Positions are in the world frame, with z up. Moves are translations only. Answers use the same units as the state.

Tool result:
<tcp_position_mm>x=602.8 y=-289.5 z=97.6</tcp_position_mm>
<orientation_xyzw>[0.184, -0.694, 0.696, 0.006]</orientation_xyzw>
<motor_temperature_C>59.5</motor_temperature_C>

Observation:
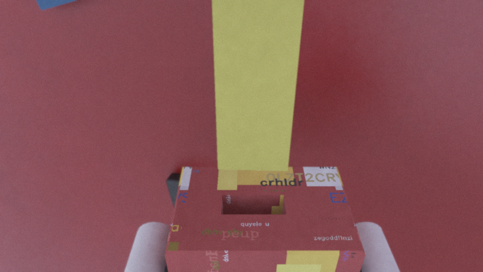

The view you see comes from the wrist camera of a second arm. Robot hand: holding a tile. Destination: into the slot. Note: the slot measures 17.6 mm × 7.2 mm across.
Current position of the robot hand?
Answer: x=602.8 y=-289.5 z=97.6

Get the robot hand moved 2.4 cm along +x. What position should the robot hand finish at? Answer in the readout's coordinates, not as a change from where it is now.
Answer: x=626.8 y=-289.5 z=97.6

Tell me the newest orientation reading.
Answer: [0.184, -0.694, 0.696, 0.006]
